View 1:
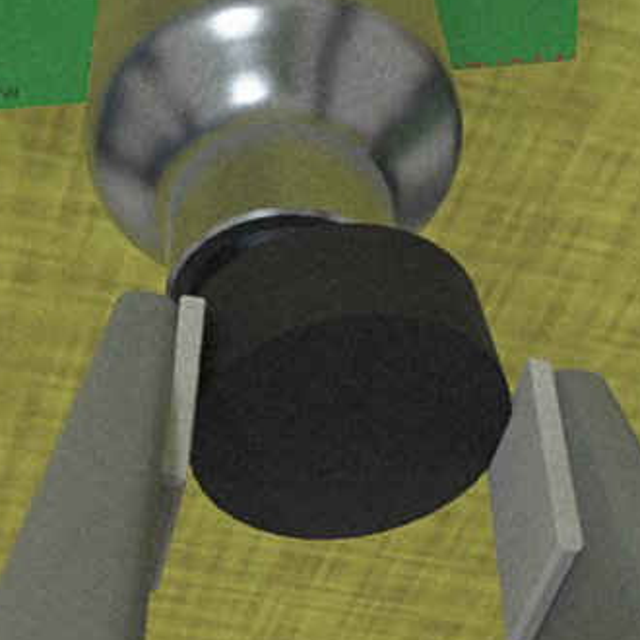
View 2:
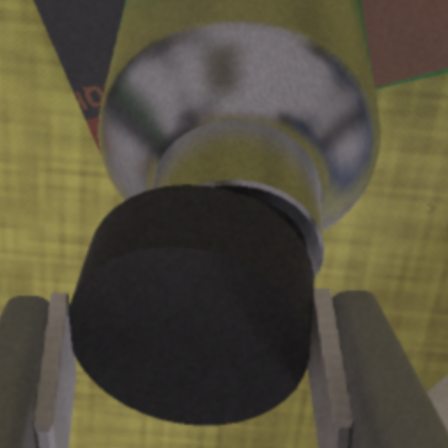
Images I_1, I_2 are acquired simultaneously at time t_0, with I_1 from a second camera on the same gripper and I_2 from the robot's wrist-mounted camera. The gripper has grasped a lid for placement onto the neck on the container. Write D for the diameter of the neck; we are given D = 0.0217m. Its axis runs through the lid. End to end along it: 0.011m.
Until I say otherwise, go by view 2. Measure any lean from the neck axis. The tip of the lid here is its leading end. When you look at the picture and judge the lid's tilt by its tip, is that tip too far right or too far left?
The tip is too far right.

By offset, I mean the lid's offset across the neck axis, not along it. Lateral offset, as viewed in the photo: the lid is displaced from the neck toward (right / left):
Left
